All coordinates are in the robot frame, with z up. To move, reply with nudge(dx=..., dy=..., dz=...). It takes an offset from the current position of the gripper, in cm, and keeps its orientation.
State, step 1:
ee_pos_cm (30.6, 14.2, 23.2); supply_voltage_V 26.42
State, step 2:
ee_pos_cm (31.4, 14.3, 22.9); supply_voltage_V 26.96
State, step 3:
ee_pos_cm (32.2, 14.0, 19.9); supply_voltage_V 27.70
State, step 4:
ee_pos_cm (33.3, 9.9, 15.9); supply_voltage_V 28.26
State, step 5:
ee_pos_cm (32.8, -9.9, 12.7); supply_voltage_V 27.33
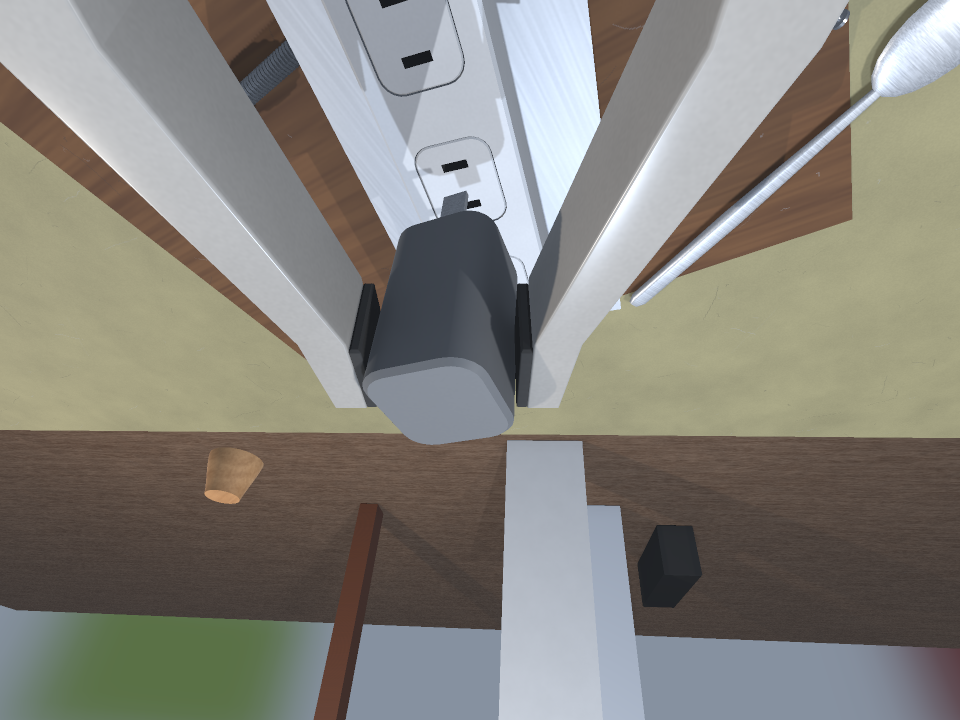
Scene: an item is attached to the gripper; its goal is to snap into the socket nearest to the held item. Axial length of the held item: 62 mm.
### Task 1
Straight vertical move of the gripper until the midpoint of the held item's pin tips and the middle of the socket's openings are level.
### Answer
nudge(dx=0.0, dy=0.0, dz=-1.3)
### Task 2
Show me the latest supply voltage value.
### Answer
27.33 V
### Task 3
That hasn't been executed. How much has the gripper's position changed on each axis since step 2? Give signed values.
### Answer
(1.4, -24.2, -10.2)
